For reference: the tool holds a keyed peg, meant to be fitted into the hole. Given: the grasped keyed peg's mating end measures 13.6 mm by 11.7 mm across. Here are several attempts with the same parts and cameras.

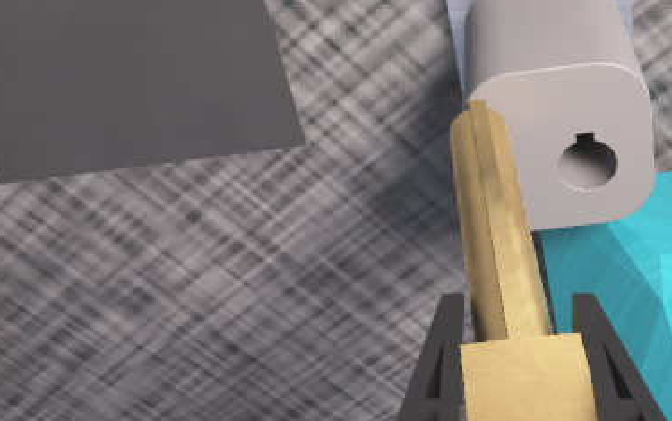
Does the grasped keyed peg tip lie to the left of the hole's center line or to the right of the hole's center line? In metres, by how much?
Left, 0.021 m
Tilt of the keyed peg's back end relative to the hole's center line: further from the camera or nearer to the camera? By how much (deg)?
Further, 3 degrees
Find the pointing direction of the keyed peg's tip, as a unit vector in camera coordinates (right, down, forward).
[-0.10, -0.52, 0.85]

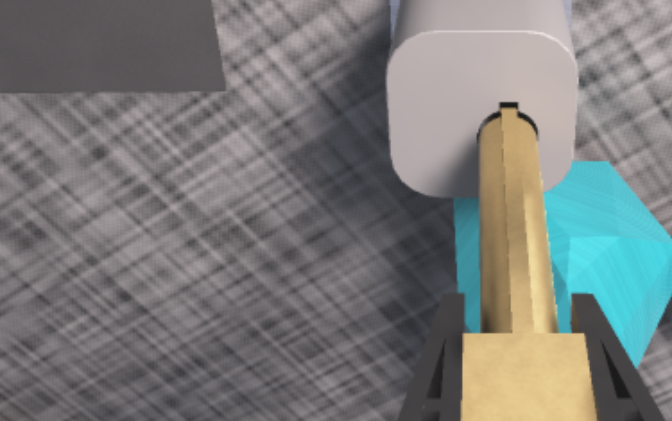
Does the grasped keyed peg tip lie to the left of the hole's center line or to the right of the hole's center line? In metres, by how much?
0.000 m
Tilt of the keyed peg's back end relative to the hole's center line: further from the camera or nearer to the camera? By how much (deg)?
0 degrees
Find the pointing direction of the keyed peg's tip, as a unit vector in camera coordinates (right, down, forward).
[0.00, -0.48, 0.88]

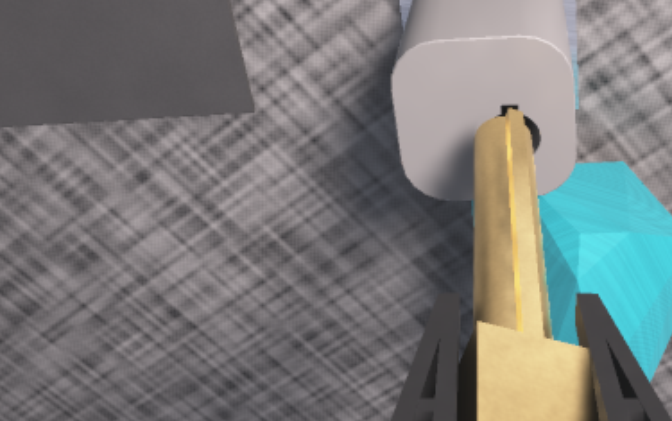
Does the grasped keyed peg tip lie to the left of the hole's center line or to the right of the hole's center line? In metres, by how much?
Left, 0.002 m
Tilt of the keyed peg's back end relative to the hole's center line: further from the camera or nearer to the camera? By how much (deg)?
Further, 1 degree
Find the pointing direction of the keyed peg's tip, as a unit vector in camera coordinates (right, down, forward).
[0.00, -0.48, 0.88]

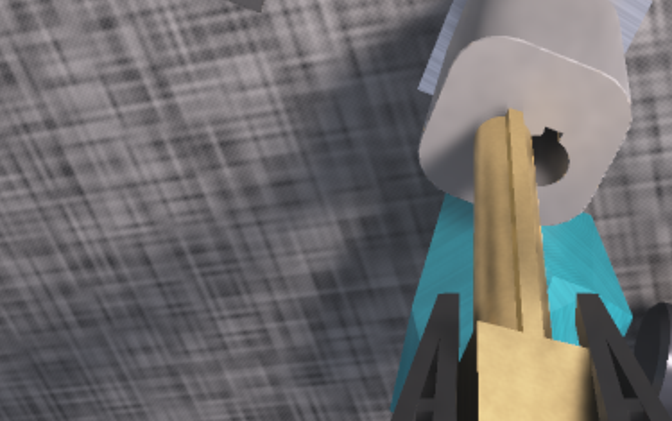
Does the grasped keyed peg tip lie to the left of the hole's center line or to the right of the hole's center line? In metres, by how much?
Left, 0.008 m
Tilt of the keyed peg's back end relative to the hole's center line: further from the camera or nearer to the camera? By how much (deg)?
Further, 2 degrees
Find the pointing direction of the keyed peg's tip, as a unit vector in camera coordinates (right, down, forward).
[0.00, -0.48, 0.88]

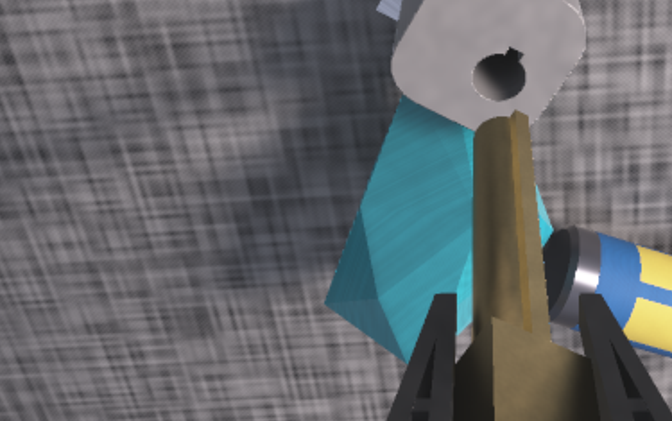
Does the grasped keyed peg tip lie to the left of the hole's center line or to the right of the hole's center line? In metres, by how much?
0.000 m
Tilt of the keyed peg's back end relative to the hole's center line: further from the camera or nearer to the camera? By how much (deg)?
0 degrees
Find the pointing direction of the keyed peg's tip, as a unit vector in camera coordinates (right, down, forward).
[0.00, -0.48, 0.88]

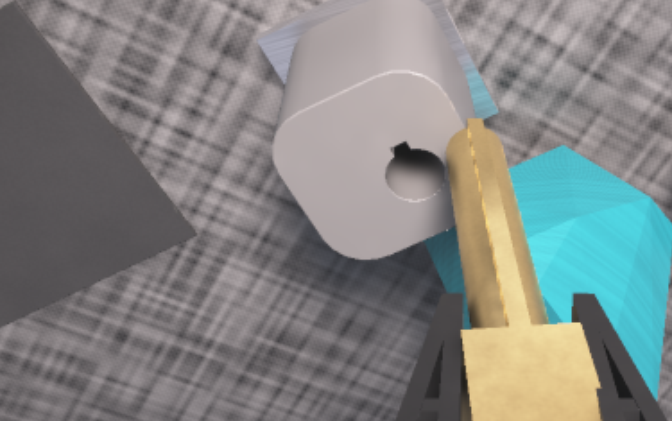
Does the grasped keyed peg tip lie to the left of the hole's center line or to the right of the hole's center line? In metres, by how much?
Right, 0.013 m
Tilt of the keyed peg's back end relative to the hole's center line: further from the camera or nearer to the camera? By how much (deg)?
0 degrees
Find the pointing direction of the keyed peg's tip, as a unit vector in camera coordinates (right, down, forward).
[-0.10, -0.43, 0.89]

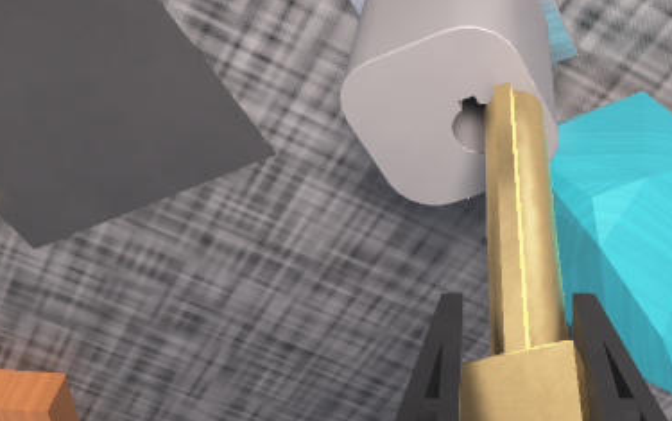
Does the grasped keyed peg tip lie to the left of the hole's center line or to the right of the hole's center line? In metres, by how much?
Right, 0.006 m
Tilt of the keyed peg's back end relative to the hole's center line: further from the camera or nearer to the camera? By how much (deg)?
Further, 3 degrees
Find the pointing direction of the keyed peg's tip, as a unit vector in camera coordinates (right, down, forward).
[-0.01, -0.60, 0.80]

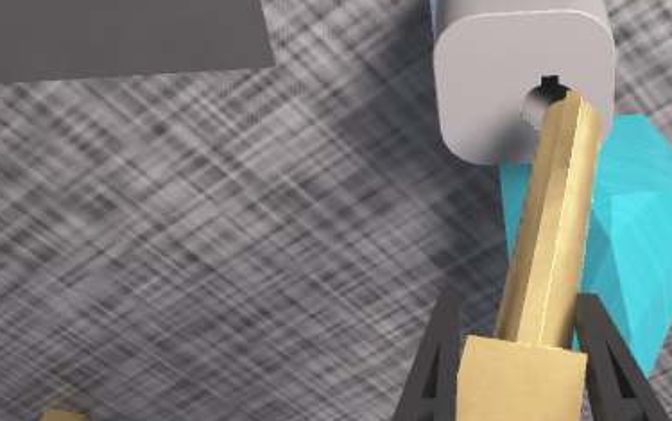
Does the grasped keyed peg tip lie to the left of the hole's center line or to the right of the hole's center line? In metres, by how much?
Right, 0.004 m
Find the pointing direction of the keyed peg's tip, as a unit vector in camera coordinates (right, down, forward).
[0.20, -0.56, 0.80]
